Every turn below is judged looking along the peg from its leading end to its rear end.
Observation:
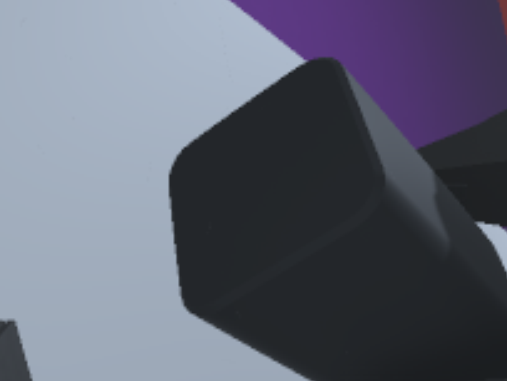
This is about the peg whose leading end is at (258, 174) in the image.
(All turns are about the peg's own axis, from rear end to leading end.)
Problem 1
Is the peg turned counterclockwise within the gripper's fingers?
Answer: Yes
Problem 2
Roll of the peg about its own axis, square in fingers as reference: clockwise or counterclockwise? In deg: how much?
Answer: 19 deg counterclockwise
